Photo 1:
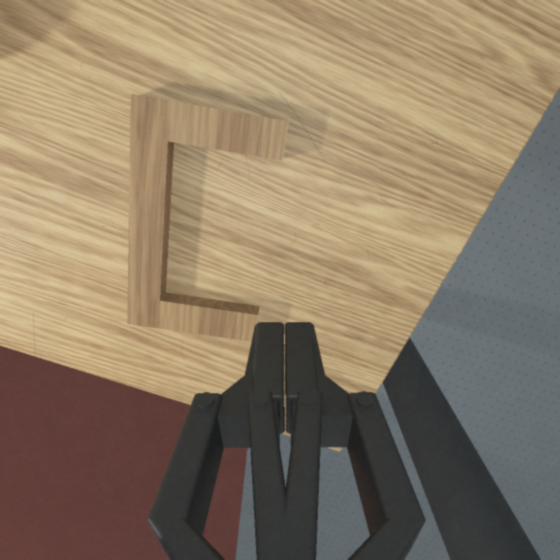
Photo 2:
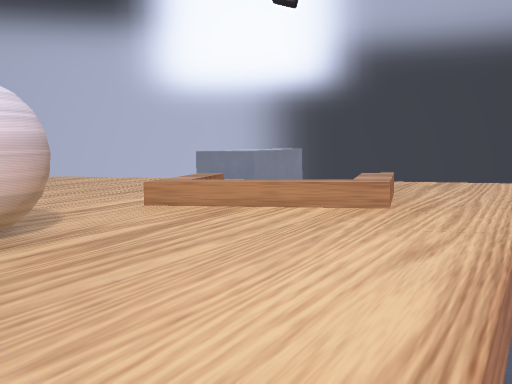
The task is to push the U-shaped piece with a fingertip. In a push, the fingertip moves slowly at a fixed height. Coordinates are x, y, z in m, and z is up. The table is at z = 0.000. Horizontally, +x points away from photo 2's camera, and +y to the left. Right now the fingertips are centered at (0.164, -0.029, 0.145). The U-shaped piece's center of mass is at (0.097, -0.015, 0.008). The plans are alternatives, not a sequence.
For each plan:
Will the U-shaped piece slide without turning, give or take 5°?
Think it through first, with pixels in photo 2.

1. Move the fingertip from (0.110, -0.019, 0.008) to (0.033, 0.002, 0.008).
Center of mass: (272, 189)
Path: (276, 187) to (243, 200)
The line of the push goes through the center of mass.
That leaves almost no lever to turn it.
Answer: Yes.

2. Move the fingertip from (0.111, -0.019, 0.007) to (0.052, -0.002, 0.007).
Center of mass: (272, 189)
Path: (276, 188) to (252, 197)
Looking along the push, its line passes 0.001 m right of the center of mass.
That leaves almost no lever to turn it.
Answer: Yes.

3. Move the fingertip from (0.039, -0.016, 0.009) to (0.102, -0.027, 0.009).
Center of mass: (272, 189)
Path: (276, 196) to (288, 186)
Looking along the push, its line passes 0.010 m right of the center of mass.
Pushing on the right turns it counterclockwise.
Answer: No.

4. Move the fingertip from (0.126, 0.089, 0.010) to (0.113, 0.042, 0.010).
Center of mass: (272, 189)
Path: (125, 185) to (188, 185)
The line of the push goes through the center of mass.
That leaves almost no lever to turn it.
Answer: Yes.

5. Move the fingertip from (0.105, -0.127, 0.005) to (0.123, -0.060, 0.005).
Center of mass: (272, 189)
Path: (435, 188) to (333, 188)
Looking along the push, its line passes 0.038 m right of the center of mass.
Pushing on the right turns it counterclockwise.
Answer: No.

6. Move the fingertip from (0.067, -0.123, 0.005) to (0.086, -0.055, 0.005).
Center of mass: (272, 189)
Path: (450, 194) to (334, 194)
The line of the push goes through the center of mass.
That leaves almost no lever to turn it.
Answer: Yes.
